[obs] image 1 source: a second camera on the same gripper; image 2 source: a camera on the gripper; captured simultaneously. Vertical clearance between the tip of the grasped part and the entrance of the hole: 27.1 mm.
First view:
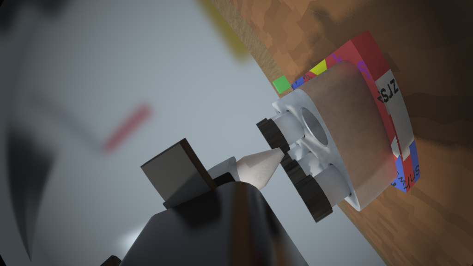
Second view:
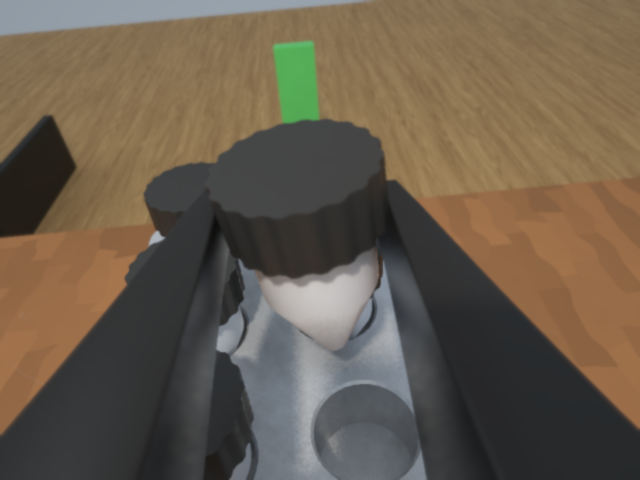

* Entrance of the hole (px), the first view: (313, 127)
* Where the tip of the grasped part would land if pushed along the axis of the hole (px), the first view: (310, 132)

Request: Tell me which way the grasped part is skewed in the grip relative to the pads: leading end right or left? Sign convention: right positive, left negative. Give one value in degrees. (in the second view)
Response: 8.7
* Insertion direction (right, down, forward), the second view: [0.07, 0.77, 0.64]
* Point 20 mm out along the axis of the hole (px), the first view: (290, 142)

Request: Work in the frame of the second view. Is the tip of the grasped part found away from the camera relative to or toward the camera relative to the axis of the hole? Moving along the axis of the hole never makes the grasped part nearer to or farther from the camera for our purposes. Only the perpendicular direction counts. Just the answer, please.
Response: Away

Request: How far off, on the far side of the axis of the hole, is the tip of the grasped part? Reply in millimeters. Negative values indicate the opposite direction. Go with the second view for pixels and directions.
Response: 12.3
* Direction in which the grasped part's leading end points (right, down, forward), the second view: [0.17, 0.75, 0.63]
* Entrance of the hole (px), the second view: (365, 429)
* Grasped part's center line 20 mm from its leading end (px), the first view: (261, 166)

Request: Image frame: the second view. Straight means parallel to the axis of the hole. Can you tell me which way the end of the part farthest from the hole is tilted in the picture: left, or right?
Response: Left

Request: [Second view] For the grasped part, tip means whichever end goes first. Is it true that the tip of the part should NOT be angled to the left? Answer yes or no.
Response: no
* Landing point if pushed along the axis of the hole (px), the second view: (338, 392)
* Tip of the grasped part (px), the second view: (334, 339)
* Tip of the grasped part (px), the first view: (281, 151)
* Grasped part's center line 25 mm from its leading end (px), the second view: (320, 278)
